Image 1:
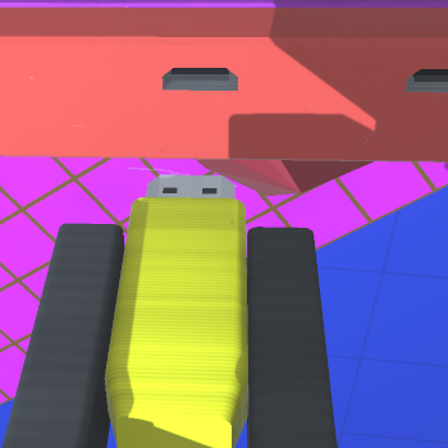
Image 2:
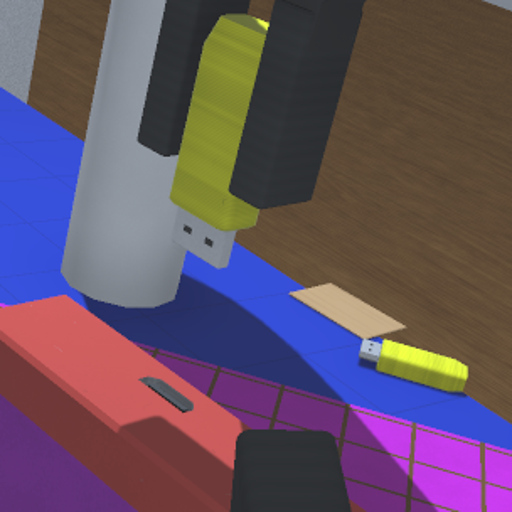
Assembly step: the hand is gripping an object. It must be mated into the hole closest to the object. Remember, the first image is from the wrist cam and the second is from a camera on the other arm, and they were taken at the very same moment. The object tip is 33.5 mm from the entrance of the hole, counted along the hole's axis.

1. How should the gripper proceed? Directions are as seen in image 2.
It's lined up and straight, so push it straight in.
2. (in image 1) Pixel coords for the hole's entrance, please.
[200, 79]
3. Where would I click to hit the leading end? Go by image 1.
[191, 185]
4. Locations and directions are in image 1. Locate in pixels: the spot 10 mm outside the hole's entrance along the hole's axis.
[198, 107]
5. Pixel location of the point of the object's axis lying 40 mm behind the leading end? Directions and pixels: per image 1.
[177, 383]
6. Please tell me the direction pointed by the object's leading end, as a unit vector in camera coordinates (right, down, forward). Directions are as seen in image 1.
[0.06, -0.54, 0.84]
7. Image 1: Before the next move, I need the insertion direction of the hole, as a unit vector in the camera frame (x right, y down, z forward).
[0.07, -0.54, 0.84]
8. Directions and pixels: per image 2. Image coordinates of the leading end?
[201, 253]
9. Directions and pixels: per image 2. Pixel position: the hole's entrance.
[168, 393]
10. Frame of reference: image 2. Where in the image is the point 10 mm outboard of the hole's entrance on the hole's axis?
[178, 353]
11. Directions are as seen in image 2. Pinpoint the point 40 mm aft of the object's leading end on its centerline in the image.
[247, 65]
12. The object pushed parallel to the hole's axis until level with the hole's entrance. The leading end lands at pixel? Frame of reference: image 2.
[168, 392]
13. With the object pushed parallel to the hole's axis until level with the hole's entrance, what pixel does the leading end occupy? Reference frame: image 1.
[199, 79]
